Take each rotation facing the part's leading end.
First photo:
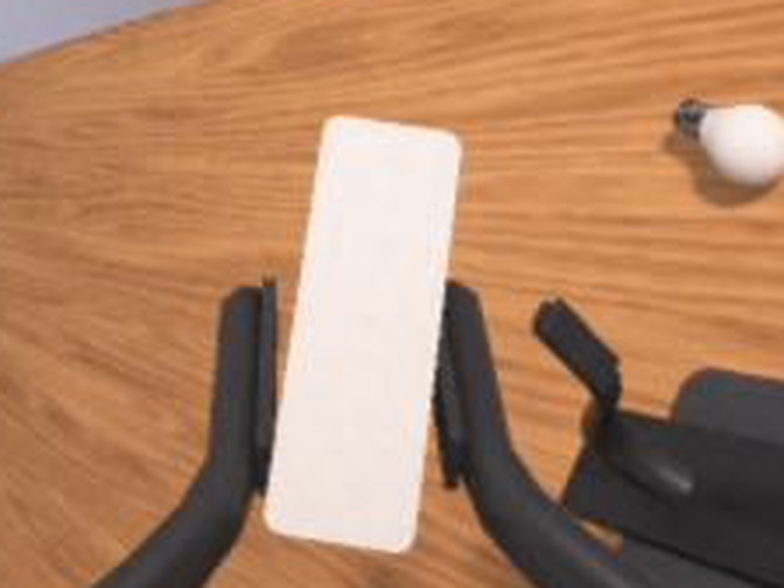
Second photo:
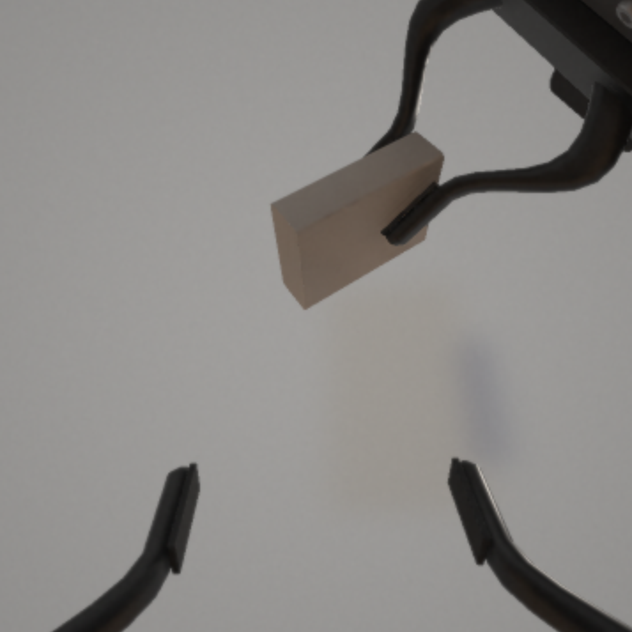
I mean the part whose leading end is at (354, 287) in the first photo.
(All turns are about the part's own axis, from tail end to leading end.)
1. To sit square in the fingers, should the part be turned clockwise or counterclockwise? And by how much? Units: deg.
clockwise, 10 degrees
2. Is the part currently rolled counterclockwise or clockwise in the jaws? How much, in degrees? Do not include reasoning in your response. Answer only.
counterclockwise, 10 degrees
